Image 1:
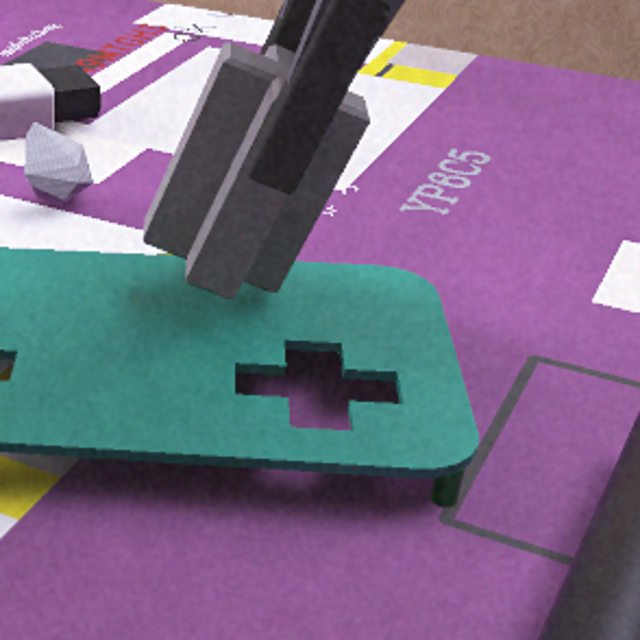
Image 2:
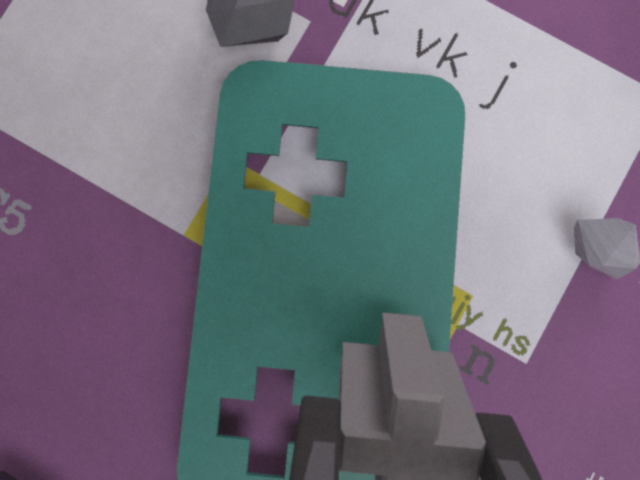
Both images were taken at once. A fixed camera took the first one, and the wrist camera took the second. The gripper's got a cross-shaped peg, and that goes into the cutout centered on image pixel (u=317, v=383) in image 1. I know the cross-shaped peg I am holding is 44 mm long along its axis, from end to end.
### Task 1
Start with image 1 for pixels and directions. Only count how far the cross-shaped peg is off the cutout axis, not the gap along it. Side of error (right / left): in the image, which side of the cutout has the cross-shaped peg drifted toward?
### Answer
Left

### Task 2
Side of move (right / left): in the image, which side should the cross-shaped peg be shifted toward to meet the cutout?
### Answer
Right

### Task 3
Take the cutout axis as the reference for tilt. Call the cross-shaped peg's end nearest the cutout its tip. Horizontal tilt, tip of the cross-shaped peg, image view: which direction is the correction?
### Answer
Right

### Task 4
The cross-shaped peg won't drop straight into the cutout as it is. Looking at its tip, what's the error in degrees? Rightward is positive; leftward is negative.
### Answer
-20°

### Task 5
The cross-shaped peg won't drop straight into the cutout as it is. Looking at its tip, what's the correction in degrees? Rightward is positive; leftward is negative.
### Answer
+20°

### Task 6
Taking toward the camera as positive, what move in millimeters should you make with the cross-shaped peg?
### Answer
34.0 mm

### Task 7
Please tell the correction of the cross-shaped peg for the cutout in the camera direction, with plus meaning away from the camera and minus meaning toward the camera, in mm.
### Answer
-34.0 mm
